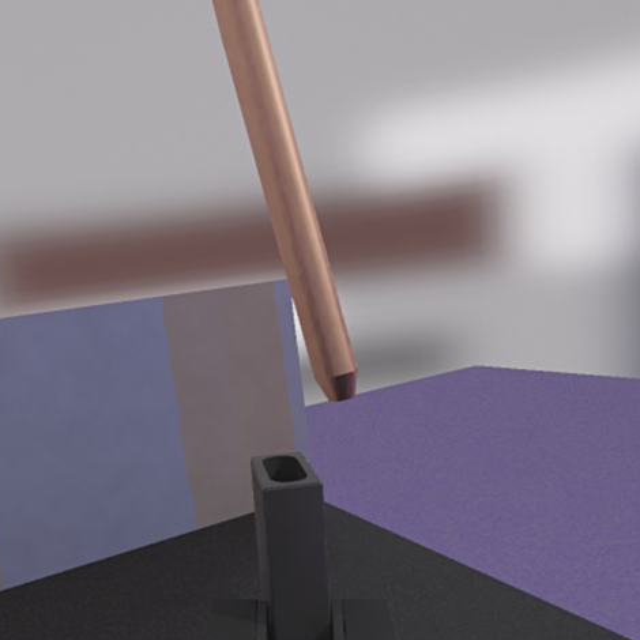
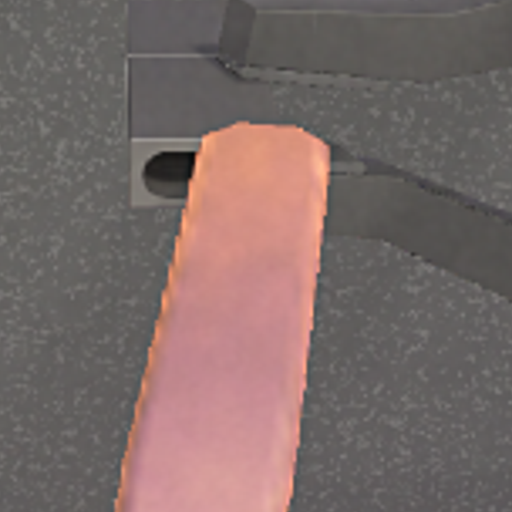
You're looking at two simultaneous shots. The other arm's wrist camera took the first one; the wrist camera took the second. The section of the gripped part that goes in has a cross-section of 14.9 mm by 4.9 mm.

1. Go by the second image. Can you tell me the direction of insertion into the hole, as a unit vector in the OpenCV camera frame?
[0.07, -0.47, 0.88]

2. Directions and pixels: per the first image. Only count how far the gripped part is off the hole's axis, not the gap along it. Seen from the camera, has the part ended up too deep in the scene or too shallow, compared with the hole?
Too shallow

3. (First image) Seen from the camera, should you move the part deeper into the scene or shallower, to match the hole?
Deeper

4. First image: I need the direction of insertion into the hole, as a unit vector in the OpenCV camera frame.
[0.07, 0.98, 0.20]

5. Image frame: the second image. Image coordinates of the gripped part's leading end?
[267, 136]

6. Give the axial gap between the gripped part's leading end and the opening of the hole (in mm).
12.0 mm

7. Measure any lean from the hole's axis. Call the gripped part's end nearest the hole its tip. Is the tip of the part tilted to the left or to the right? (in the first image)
The tip is tilted to the right.

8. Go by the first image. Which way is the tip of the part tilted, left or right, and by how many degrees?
Right, 12 degrees

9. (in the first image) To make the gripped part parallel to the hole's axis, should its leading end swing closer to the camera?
No

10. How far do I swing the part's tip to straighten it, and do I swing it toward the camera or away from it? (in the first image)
7°, away from the camera

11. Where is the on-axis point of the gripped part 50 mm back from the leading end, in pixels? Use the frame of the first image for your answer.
[256, 85]

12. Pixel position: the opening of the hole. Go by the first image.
[283, 468]

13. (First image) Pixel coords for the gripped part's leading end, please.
[341, 399]

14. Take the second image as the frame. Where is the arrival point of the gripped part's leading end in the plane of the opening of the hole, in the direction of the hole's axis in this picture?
[258, 104]

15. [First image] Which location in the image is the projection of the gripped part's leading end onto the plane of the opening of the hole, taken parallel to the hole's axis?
[345, 471]

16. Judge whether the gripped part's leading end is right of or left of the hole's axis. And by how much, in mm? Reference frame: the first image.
Right, 10.1 mm

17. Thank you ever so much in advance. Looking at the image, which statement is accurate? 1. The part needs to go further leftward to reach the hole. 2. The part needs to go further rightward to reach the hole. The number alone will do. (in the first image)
1

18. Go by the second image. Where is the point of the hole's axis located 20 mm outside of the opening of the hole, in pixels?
[216, 236]

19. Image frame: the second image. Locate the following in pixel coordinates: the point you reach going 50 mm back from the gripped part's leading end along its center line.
[219, 402]

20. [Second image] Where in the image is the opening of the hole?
[206, 175]

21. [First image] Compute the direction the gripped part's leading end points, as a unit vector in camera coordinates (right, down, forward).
[0.27, 0.96, 0.06]

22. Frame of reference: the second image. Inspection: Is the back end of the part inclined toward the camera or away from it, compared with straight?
The back end is inclined 8° away from the camera.

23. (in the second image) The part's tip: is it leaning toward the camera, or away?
toward
